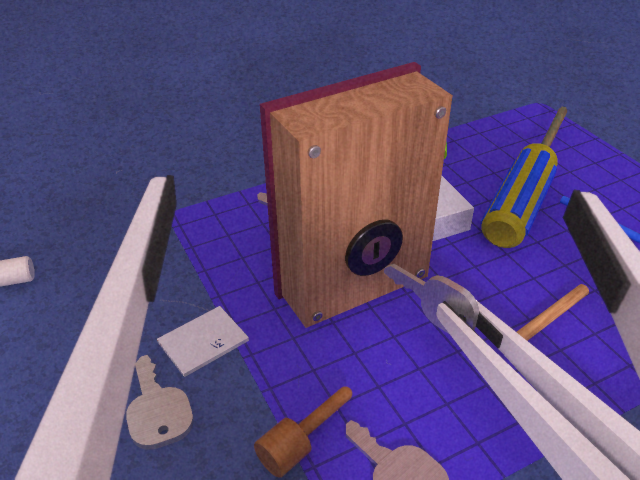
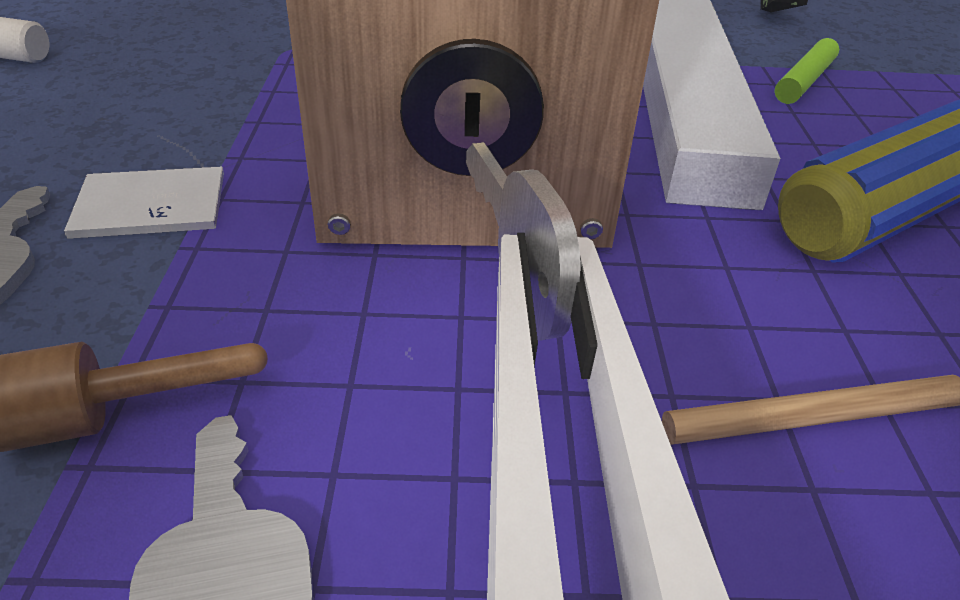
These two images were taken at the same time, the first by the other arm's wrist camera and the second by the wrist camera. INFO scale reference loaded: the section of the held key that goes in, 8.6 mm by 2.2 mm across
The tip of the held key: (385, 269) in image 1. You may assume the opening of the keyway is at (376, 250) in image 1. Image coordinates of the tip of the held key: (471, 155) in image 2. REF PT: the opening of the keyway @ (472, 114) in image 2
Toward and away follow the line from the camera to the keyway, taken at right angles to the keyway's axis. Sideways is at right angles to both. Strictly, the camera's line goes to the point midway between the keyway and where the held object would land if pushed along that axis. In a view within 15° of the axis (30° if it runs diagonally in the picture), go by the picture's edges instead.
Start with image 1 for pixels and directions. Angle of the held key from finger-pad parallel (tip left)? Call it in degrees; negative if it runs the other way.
17
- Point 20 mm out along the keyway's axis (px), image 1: (403, 279)
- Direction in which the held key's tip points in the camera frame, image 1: [-0.72, -0.44, 0.53]
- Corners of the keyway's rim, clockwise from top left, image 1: (374, 243), (379, 241), (378, 257), (373, 259)
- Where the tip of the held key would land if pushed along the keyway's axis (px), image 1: (375, 258)
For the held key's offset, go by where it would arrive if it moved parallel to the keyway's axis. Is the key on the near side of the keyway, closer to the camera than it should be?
No
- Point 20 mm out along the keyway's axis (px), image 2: (474, 169)
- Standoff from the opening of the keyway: 7.8 mm
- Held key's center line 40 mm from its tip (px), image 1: (466, 317)
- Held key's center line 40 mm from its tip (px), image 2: (555, 286)
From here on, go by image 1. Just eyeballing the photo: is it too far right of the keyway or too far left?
It's too far left.
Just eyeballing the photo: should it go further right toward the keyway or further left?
It should go further right.
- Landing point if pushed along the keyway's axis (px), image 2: (471, 135)
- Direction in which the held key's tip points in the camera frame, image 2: [-0.32, -0.63, 0.71]
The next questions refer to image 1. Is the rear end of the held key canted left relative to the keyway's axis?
No
